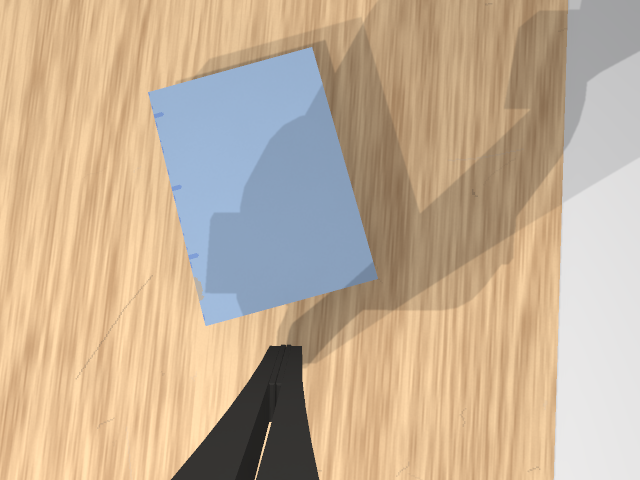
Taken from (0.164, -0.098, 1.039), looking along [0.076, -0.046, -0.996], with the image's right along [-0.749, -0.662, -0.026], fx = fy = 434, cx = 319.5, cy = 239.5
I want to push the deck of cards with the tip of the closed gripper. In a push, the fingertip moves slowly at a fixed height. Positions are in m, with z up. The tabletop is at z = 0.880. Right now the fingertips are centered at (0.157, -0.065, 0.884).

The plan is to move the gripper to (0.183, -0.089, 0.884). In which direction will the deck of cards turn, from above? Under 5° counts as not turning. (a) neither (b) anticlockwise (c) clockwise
a

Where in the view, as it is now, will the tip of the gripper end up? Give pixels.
(275, 260)

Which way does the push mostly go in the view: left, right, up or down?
up

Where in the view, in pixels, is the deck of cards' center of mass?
(263, 188)

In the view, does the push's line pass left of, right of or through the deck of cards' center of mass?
Through it

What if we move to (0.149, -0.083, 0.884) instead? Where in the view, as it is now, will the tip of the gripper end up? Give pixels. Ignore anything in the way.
(337, 337)

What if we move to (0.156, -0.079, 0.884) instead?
(314, 332)
